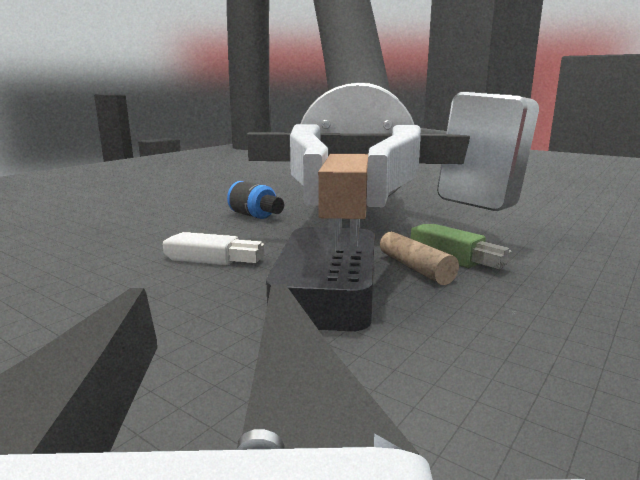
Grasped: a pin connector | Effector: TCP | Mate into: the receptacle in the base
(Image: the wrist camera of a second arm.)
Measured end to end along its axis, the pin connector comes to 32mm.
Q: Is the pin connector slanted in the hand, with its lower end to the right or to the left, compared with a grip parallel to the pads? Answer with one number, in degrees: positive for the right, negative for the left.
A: 0
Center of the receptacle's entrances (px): (345,264)
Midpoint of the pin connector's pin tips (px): (345,239)
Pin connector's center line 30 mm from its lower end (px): (346,166)
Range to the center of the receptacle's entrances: 20.4 cm
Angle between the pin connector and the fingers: 90°
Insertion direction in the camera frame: [0.00, 0.95, 0.32]
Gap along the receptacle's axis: 11 mm
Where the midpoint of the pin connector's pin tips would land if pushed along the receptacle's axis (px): (345,264)
